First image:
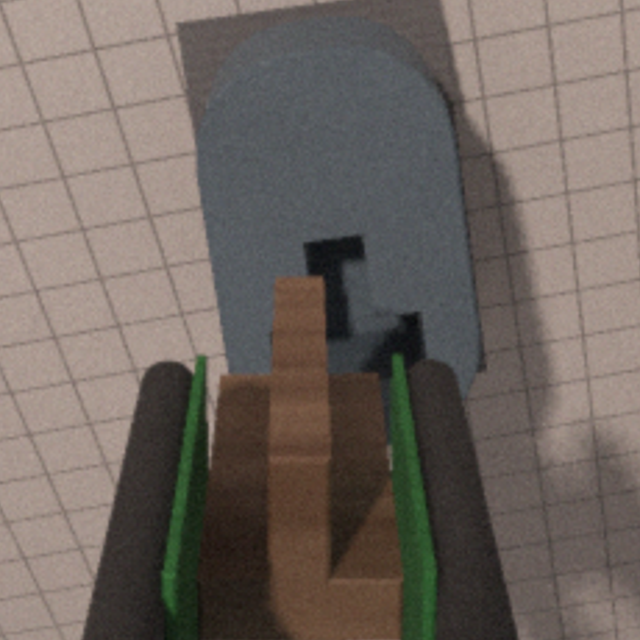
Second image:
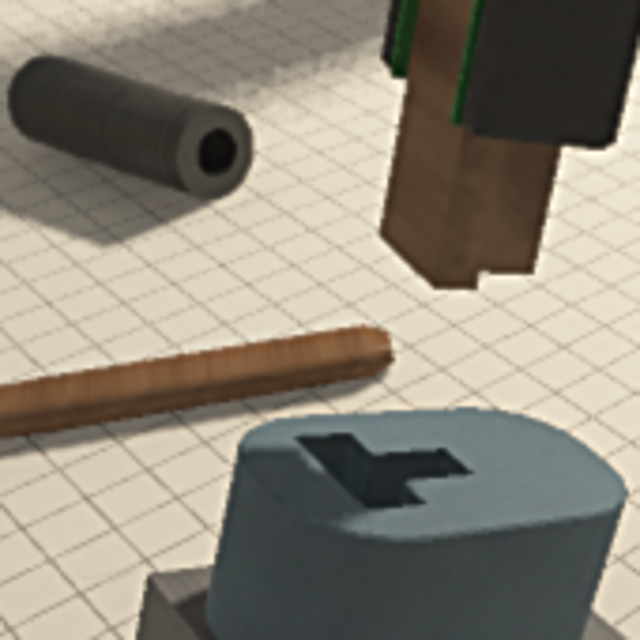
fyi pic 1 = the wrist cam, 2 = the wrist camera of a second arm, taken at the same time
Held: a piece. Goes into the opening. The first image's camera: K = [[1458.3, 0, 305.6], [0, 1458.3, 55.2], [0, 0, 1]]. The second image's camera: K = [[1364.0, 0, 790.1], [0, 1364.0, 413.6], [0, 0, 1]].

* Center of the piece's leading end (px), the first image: x=299, y=350
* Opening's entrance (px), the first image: x=343, y=311
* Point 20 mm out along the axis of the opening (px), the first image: x=349, y=380
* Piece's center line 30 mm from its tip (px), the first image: x=299, y=510
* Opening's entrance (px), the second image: x=396, y=466
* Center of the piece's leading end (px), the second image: x=465, y=266
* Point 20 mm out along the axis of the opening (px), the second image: x=434, y=316
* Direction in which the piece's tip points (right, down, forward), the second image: [-0.28, 0.89, 0.36]
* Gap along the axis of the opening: 24.7 mm
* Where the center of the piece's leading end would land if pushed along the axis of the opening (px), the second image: x=419, y=446
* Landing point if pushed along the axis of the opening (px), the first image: x=299, y=269

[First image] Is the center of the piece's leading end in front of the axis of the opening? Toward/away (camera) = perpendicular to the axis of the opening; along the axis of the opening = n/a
Yes

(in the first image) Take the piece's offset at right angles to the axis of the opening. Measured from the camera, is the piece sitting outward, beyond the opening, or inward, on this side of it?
Inward

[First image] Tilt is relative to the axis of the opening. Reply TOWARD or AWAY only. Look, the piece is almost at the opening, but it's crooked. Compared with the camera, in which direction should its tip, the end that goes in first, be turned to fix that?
AWAY

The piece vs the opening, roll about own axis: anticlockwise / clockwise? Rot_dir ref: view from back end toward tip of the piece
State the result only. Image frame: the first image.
Clockwise

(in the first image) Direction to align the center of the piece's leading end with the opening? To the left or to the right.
Right

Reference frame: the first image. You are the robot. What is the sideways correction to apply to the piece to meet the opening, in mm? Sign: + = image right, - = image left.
+5.0 mm
